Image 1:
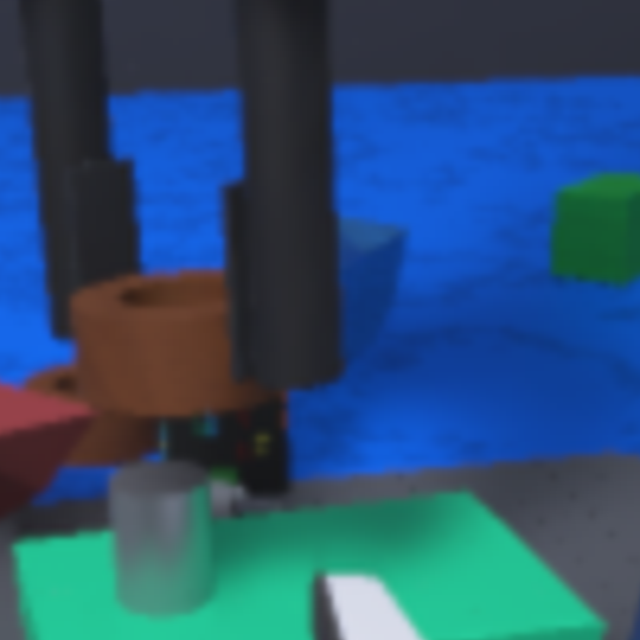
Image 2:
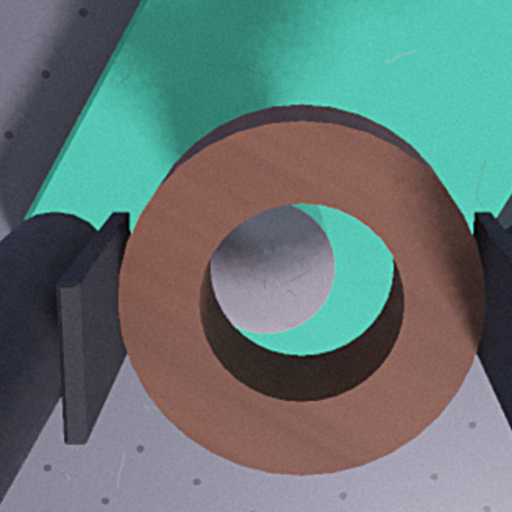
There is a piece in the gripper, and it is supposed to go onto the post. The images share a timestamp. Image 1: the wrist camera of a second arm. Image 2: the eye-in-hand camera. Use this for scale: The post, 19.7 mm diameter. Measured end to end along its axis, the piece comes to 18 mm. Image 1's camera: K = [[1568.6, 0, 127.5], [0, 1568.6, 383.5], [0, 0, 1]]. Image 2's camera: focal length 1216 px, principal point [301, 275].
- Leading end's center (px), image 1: [187, 384]
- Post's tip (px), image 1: [158, 477]
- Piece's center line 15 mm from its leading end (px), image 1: [181, 307]
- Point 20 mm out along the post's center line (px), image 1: [154, 380]
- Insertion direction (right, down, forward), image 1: [0.05, 0.95, 0.31]
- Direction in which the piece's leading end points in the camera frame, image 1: [0.08, 0.96, 0.27]
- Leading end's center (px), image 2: [301, 267]
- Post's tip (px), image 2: [266, 268]
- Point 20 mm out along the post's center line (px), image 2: [270, 305]
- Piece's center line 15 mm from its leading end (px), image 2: [301, 298]
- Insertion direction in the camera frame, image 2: [-0.05, -0.25, 0.97]
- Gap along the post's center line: 19.0 mm
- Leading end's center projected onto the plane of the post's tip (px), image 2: [295, 235]
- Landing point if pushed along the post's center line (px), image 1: [190, 476]
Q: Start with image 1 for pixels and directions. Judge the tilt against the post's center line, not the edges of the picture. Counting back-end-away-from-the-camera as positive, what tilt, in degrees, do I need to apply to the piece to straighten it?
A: -2 degrees
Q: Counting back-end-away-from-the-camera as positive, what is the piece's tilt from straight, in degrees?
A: 2 degrees
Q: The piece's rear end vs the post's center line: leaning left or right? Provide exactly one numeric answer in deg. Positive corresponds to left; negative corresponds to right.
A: +2
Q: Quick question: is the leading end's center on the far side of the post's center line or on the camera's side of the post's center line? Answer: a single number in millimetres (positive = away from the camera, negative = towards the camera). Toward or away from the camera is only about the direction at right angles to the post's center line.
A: 0.0
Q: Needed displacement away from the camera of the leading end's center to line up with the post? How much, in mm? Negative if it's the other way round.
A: 0.0
